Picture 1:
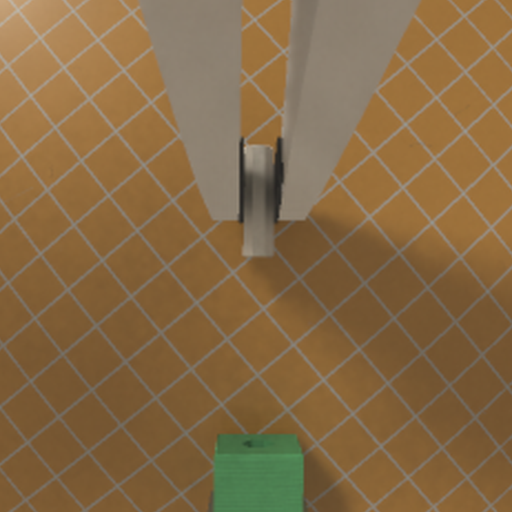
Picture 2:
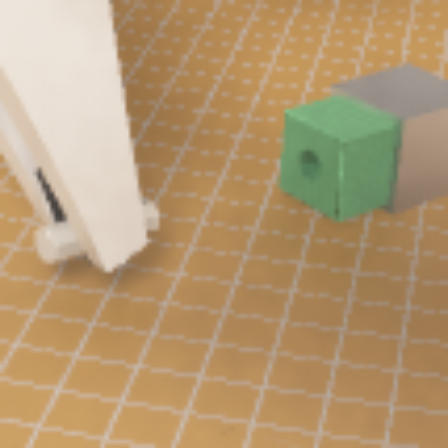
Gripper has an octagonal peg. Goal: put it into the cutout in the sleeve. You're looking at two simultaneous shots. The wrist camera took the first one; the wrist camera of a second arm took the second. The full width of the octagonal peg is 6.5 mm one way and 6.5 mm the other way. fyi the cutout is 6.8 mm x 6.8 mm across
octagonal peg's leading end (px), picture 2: (150, 213)
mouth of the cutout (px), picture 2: (309, 166)
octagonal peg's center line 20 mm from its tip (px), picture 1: (258, 165)
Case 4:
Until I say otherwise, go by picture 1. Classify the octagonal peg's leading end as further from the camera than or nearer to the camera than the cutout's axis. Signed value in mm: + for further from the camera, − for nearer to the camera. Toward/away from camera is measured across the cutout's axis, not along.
-0.5
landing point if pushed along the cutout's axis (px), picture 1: (258, 444)
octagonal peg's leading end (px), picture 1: (258, 256)
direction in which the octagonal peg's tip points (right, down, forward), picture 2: [0.77, -0.15, 0.61]
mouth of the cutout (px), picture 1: (258, 443)
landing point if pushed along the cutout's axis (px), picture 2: (310, 163)
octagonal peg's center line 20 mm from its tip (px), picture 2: (62, 241)
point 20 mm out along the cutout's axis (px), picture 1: (258, 354)
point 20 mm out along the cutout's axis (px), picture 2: (235, 189)
